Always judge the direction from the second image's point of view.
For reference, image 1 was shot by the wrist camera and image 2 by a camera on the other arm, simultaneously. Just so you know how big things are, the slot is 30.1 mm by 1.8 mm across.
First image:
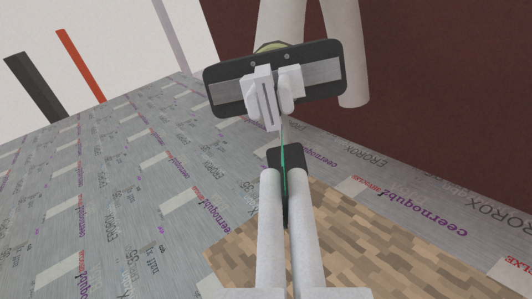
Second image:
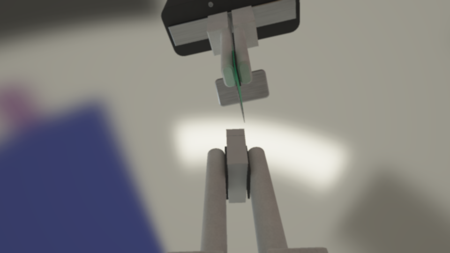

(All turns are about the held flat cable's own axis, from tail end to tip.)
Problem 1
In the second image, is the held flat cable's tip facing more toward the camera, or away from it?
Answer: toward
